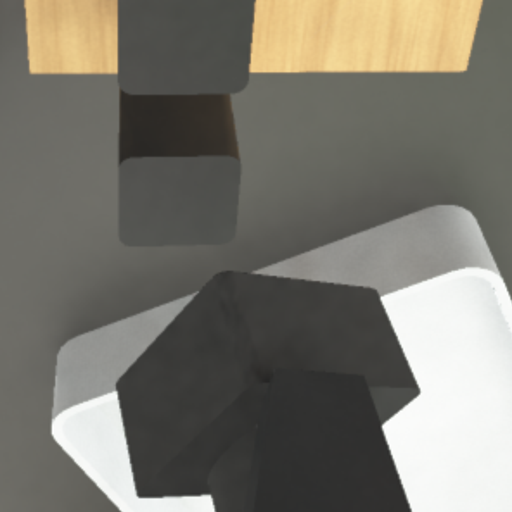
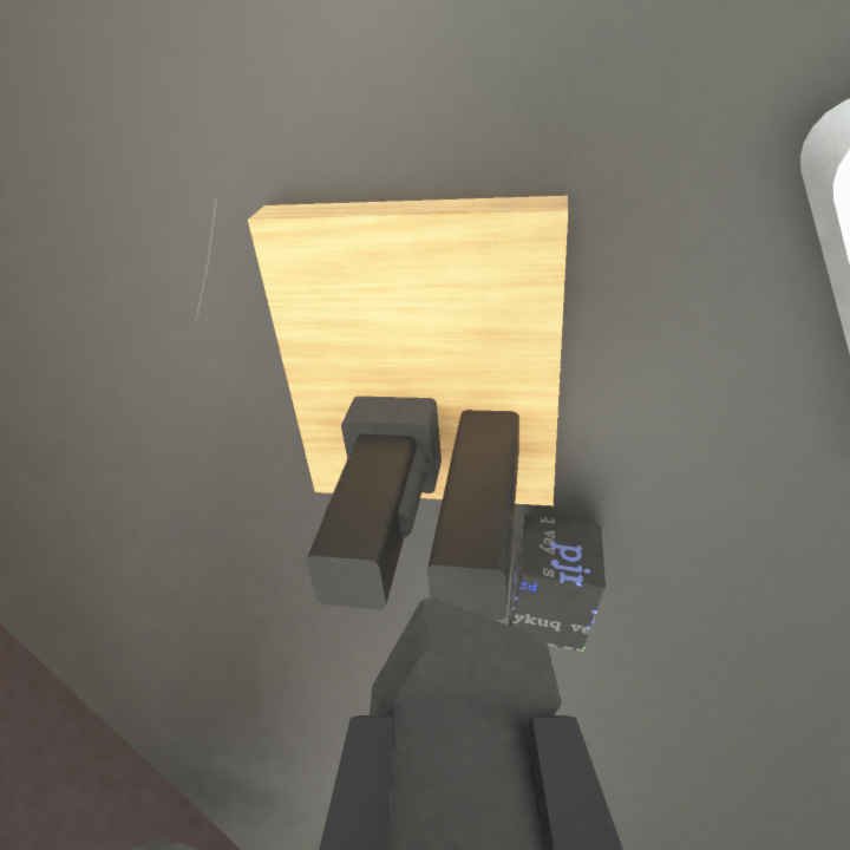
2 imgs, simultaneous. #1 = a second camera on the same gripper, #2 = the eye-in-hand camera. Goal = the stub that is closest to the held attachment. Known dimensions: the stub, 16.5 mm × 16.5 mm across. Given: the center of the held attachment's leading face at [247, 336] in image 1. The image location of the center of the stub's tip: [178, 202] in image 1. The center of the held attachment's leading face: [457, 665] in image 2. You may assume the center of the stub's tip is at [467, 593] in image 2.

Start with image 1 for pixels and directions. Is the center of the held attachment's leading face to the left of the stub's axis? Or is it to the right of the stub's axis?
Right
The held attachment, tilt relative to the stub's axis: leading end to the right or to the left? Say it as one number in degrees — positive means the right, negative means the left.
-10
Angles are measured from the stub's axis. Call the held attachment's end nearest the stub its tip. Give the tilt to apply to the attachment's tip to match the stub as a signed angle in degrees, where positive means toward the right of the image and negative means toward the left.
+10°
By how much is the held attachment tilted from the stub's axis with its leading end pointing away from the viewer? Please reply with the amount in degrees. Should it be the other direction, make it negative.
-12
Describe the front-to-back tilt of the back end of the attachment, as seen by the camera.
Leaning away from the camera
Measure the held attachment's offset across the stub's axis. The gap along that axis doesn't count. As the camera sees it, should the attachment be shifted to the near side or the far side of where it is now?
the near side
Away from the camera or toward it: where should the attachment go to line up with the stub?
Toward it
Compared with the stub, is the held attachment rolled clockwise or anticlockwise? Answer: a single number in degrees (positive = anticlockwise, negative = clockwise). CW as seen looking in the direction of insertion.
-28
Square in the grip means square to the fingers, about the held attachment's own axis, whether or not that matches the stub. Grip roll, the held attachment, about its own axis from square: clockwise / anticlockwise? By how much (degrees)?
Clockwise, 24°
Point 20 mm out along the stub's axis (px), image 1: [186, 320]
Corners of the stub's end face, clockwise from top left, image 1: [118, 157], [242, 155], [234, 244], [118, 247]
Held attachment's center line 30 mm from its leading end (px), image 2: [468, 835]
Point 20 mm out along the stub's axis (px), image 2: [455, 678]
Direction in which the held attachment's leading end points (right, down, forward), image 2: [0.00, -0.42, 0.91]
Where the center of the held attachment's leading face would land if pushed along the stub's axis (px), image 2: [471, 571]
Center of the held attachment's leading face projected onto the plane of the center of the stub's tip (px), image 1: [230, 207]
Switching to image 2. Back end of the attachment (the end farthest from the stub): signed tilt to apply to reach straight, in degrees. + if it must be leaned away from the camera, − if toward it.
12°
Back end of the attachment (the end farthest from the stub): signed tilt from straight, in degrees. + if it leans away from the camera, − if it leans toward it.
-12°
